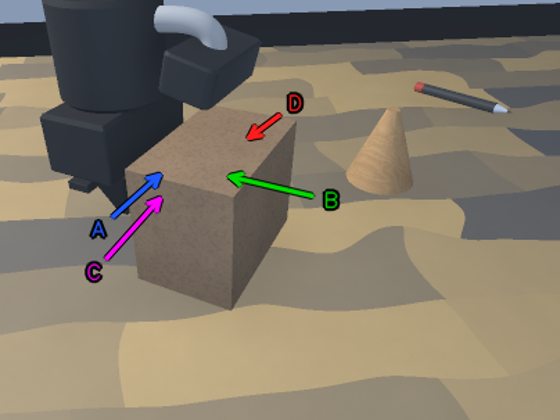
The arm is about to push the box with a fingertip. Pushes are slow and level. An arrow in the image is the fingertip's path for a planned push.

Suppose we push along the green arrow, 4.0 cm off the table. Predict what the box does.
It slides, and turns counterclockwise by about 20° (seen from above).
